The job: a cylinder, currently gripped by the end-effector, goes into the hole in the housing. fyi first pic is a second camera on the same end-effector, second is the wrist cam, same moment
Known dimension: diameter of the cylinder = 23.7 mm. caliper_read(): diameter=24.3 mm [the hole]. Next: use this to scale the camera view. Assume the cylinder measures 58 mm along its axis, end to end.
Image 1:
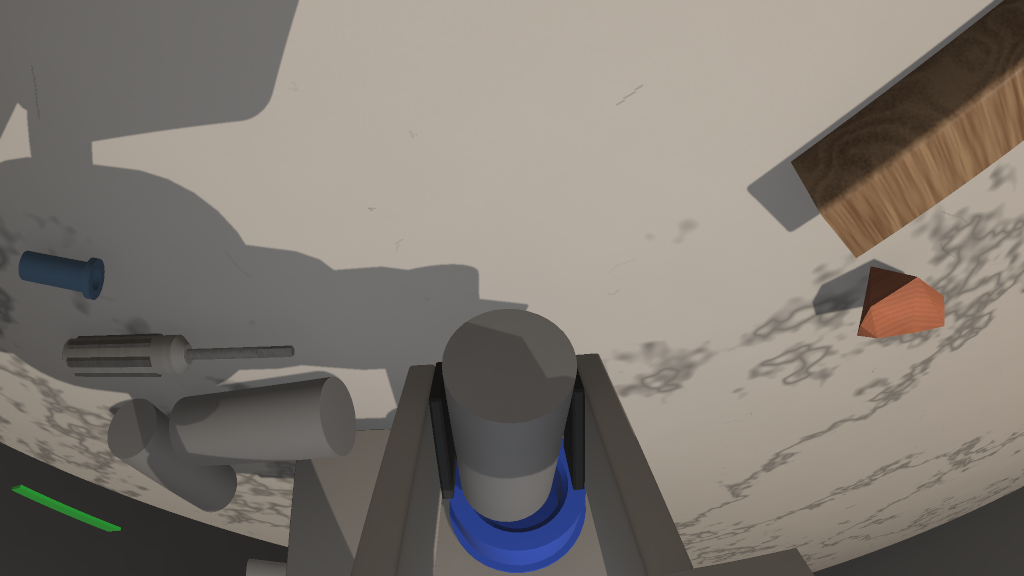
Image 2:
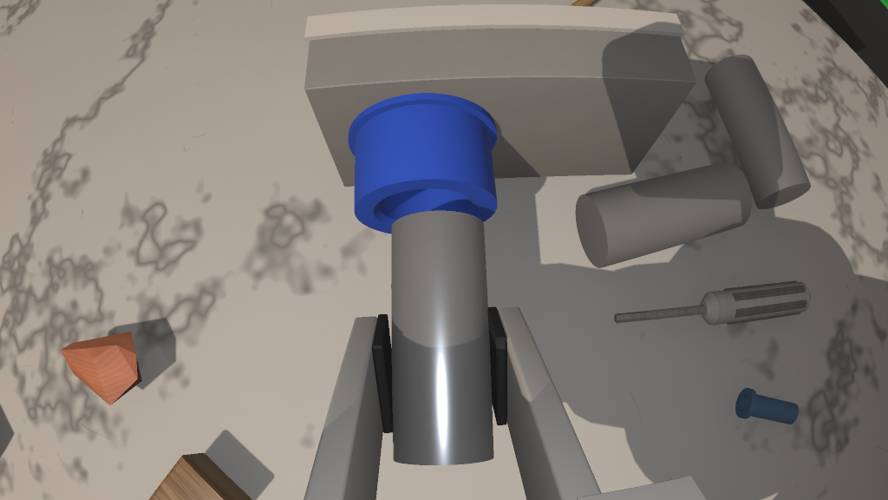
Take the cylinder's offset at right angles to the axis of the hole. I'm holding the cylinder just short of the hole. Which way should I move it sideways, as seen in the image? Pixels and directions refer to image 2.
Left.
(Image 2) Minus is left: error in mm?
3 mm
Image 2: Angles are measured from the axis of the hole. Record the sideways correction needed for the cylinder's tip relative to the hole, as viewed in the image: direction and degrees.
Left, 2°
